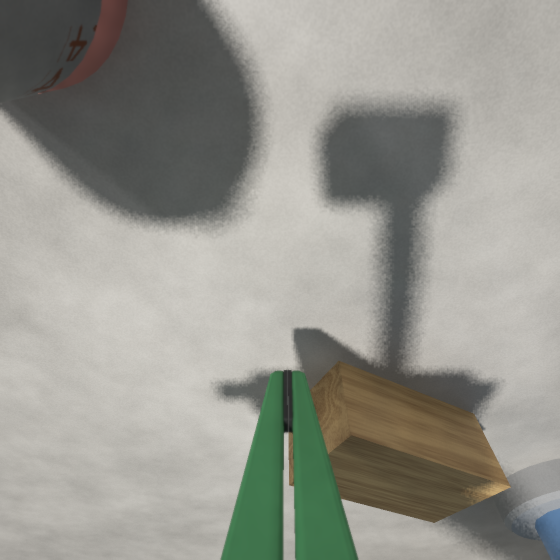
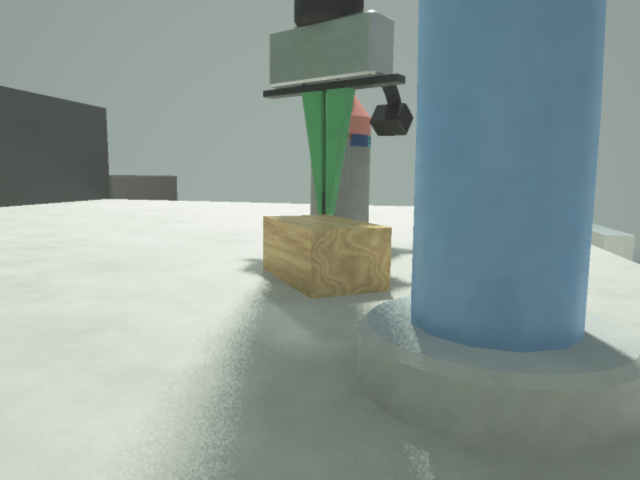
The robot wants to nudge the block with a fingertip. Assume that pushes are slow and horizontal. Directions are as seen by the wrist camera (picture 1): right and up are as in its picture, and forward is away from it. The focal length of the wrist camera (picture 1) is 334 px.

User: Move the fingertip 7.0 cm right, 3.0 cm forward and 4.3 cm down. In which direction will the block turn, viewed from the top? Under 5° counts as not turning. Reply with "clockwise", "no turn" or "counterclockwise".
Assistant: no turn
